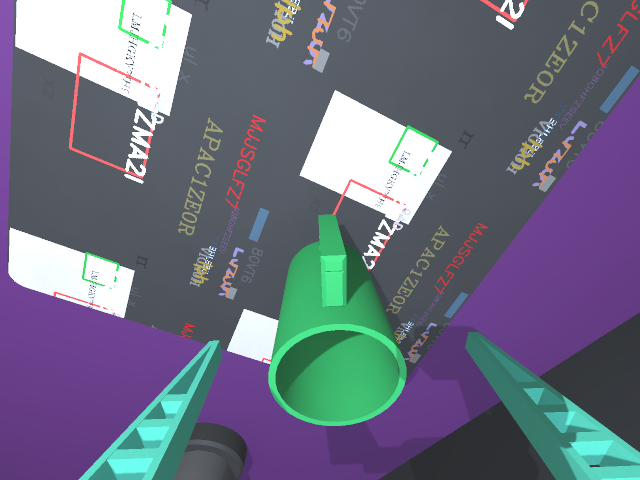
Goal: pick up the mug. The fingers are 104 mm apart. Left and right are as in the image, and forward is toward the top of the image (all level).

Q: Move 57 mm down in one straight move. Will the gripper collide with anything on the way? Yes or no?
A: No

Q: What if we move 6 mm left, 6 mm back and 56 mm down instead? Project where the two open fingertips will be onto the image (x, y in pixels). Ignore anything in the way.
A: (242, 289) and (407, 284)

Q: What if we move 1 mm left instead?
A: (219, 348) and (464, 339)
